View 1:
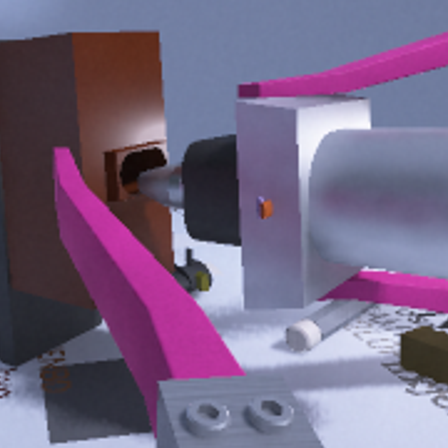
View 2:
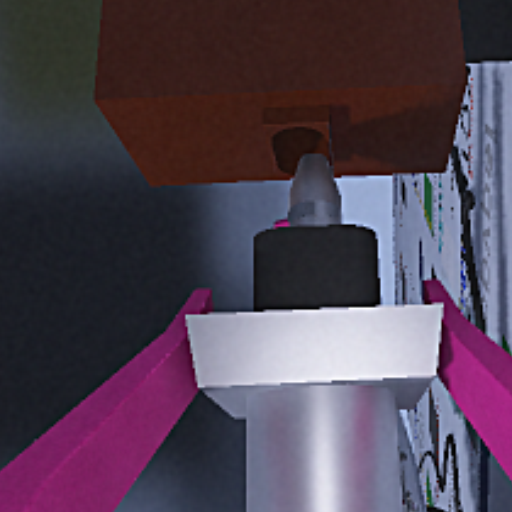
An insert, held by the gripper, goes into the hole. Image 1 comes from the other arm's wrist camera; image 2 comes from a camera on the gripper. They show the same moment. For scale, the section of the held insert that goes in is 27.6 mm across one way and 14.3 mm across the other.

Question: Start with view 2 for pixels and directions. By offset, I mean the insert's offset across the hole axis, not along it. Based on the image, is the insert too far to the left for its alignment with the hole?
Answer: No

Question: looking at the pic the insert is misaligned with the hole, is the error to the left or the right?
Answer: to the right
